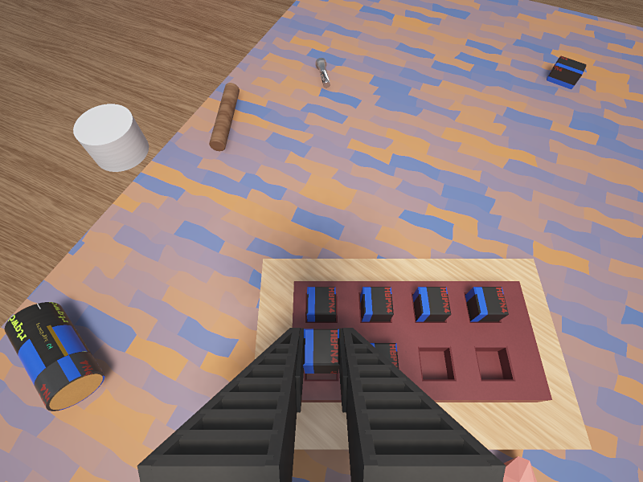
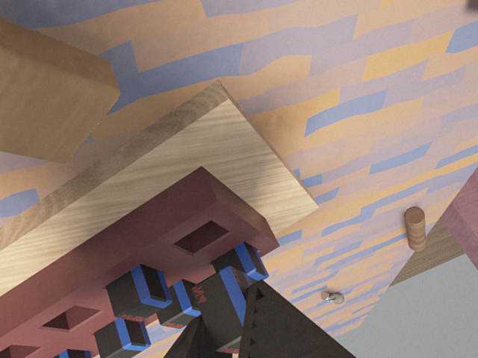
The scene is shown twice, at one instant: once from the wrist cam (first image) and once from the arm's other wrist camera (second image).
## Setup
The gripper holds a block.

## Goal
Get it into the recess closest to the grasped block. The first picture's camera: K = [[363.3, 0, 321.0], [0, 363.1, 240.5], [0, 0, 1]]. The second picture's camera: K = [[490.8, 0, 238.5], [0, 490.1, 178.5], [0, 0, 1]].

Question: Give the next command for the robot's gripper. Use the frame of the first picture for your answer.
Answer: It's lined up and straight, so push it straight in.
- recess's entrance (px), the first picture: (321, 363)
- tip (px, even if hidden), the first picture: (321, 356)
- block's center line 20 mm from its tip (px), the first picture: (321, 347)
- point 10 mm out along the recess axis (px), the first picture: (321, 359)
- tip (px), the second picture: (219, 279)
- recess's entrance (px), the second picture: (202, 239)
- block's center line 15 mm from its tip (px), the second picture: (237, 322)
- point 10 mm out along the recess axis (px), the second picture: (213, 264)
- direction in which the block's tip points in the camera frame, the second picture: [-0.39, -0.77, 0.50]
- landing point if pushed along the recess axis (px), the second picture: (202, 239)
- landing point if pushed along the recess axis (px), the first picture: (321, 362)

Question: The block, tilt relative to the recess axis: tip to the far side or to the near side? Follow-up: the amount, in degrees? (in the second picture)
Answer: 0.0 degrees
